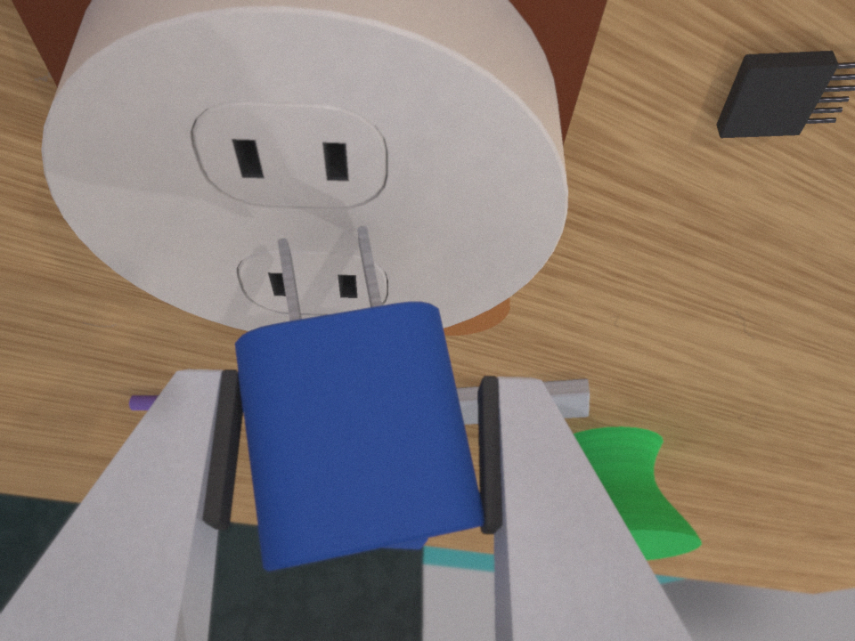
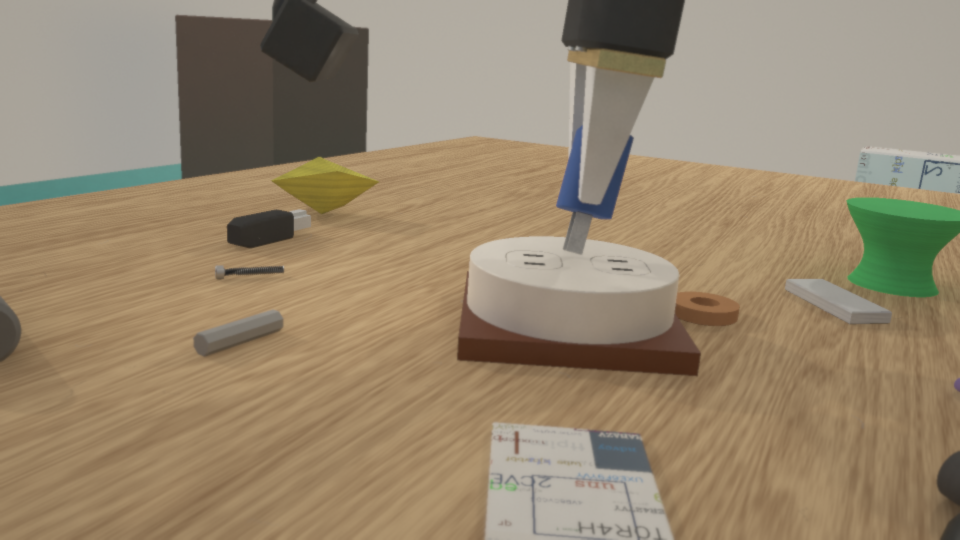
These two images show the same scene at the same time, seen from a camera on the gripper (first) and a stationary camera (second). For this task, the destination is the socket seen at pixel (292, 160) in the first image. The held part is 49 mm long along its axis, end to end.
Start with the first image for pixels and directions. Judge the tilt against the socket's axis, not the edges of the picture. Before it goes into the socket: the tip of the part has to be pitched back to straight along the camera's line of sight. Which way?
Away from the lens

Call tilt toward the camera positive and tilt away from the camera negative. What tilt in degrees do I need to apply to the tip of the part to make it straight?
-9°

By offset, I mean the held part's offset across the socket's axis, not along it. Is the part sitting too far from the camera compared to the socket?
Yes

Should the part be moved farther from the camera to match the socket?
No

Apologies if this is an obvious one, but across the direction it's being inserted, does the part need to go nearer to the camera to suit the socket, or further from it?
nearer

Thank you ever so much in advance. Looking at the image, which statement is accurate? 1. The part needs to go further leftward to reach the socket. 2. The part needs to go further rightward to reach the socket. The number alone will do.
1

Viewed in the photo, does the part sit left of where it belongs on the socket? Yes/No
No

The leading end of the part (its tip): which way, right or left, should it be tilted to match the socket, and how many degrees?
Right, 14°

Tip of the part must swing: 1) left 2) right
2
